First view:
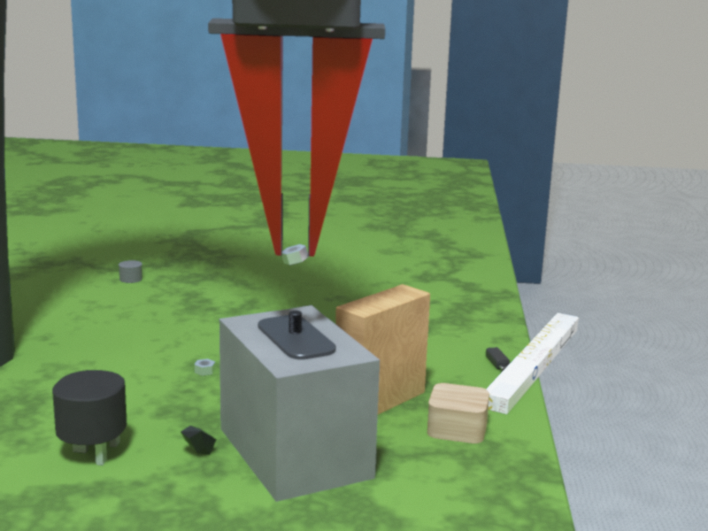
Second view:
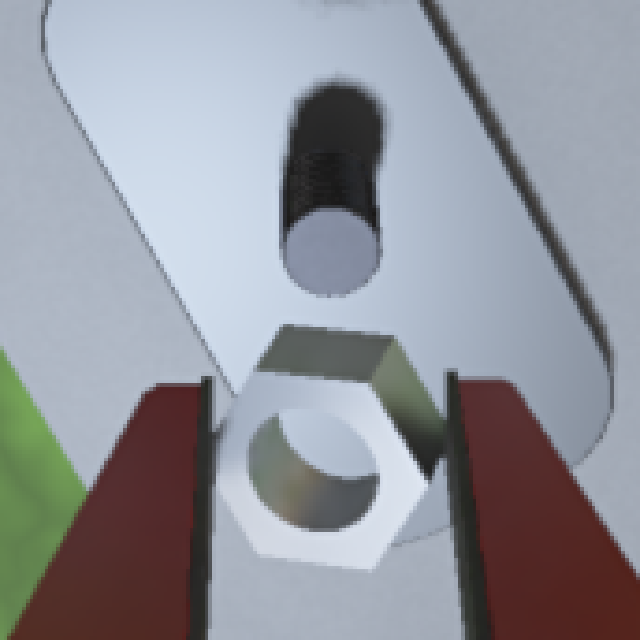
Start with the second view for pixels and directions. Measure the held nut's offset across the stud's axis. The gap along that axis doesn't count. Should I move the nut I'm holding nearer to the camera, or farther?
I should move it farther.
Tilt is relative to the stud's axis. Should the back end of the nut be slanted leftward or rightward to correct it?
It should be slanted rightward.
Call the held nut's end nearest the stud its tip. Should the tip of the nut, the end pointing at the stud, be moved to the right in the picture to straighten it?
No
